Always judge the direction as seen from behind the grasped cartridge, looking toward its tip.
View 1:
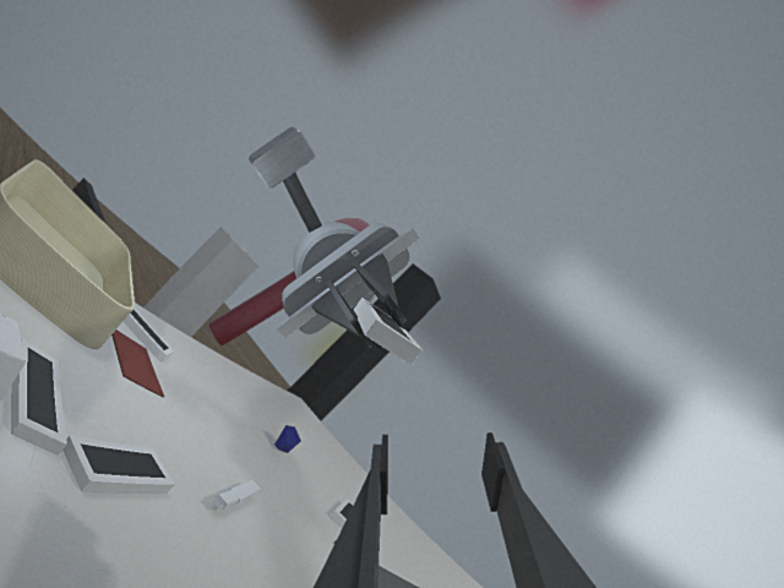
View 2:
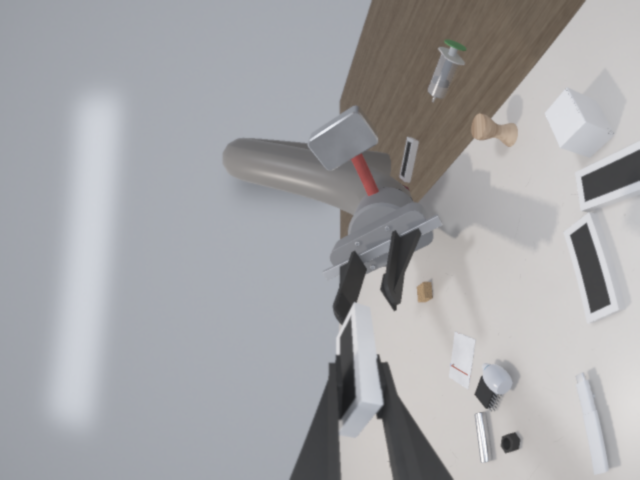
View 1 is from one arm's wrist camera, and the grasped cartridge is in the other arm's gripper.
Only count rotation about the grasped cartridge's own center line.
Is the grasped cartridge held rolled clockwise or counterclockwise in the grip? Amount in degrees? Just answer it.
Clockwise, 19°
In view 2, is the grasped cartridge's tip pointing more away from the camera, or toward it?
Away
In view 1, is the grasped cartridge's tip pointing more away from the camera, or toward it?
Toward
